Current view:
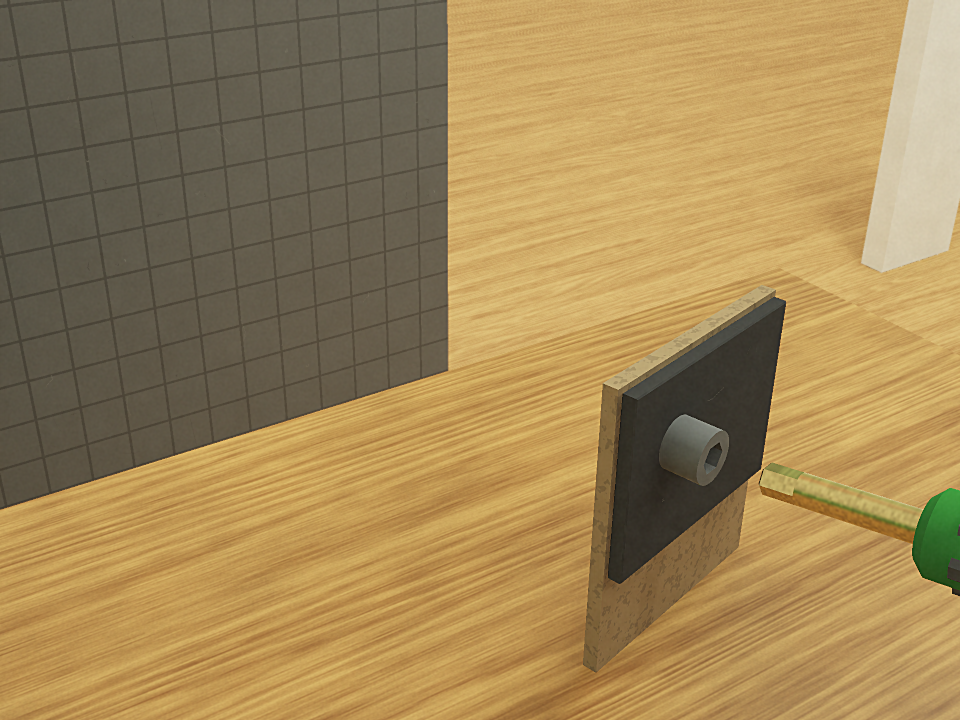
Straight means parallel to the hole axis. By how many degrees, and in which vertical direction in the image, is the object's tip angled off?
6° down
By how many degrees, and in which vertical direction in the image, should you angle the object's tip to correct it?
6° up
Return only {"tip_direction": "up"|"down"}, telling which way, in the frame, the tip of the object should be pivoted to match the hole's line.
{"tip_direction": "up"}
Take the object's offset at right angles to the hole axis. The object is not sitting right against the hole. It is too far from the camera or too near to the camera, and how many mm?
Too far from the camera, by 10.6 mm.
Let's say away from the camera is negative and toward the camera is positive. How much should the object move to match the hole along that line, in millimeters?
+10.6 mm
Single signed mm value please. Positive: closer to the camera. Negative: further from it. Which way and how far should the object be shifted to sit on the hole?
10.6
